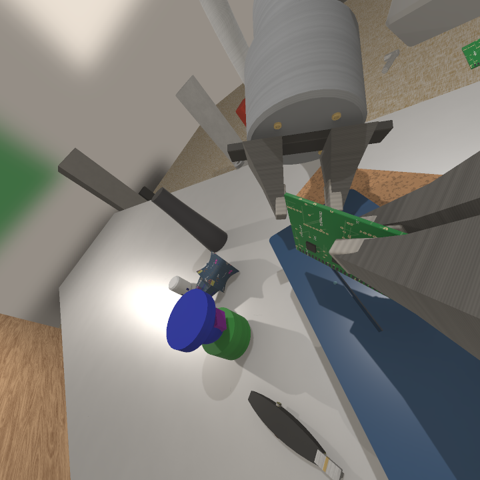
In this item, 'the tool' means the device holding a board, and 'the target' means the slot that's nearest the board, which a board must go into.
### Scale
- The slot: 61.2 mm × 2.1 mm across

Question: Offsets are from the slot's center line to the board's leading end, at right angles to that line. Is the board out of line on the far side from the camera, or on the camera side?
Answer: On the camera side, 4 mm.

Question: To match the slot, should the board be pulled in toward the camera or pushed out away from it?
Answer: Pushed out

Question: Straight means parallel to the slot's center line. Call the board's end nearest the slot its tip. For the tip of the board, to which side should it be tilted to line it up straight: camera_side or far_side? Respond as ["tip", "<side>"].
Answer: ["tip", "camera_side"]

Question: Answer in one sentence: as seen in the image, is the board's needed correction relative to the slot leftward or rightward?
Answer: Its needed correction is leftward.

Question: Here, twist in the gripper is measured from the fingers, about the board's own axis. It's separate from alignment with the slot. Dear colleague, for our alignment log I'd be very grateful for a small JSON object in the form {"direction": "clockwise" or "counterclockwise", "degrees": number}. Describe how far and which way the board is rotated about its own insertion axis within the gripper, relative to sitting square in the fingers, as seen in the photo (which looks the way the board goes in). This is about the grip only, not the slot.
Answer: {"direction": "clockwise", "degrees": 5.6}

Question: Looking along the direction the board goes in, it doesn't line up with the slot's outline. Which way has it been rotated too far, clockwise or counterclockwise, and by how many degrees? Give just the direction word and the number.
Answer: counterclockwise 29.5

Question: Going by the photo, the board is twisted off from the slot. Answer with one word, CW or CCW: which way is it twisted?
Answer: CCW

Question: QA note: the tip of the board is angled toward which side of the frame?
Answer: Left

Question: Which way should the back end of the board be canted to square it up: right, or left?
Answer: It should be canted left.

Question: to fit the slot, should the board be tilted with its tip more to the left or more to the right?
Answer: right
